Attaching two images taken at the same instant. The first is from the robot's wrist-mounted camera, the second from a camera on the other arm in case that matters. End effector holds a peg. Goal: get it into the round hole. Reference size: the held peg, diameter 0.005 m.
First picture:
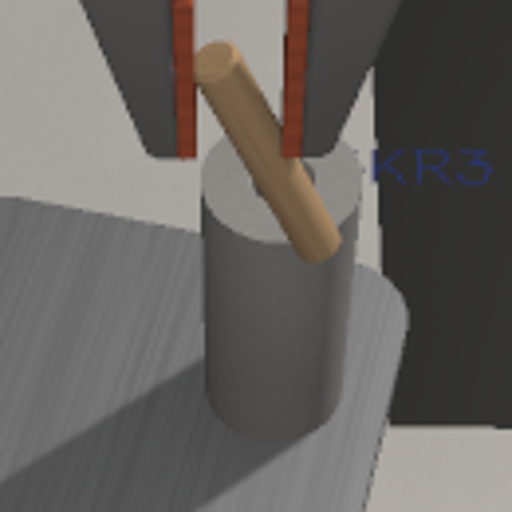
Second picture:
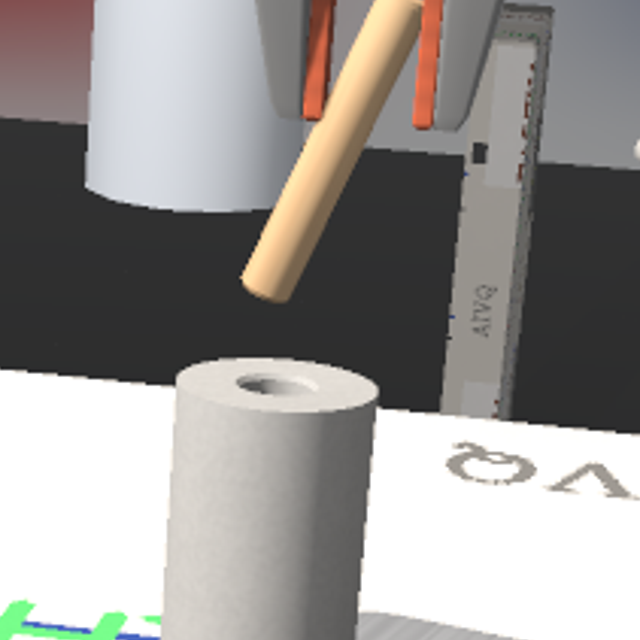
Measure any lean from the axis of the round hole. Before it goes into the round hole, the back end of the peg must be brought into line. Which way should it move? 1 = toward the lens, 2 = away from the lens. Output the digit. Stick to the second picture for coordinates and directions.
2
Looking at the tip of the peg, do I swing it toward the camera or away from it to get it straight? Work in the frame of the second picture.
Toward
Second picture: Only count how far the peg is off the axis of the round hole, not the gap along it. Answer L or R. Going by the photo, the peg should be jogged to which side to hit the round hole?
R
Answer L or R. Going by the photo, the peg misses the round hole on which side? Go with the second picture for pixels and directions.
L
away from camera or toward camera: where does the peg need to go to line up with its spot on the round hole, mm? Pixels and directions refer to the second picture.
toward camera, 14.0 mm
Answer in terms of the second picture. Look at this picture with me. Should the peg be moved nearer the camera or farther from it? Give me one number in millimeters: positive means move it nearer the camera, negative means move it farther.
+14.0 mm
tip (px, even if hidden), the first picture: (319, 245)
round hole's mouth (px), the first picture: (281, 178)
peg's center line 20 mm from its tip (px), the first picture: (253, 130)
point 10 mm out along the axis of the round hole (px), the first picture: (283, 118)
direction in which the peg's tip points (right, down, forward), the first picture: [0.39, 0.46, 0.80]
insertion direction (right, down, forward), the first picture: [0.03, 0.50, 0.86]
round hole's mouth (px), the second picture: (276, 384)
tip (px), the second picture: (262, 292)
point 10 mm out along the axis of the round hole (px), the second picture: (285, 277)
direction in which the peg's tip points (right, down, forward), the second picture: [-0.39, 0.83, 0.40]
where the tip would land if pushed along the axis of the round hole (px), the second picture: (259, 345)
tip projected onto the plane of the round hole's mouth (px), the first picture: (317, 275)
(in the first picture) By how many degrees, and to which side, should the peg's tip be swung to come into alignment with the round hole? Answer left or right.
21 degrees, left
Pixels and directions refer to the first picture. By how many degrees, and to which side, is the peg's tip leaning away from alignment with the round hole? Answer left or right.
21 degrees, right
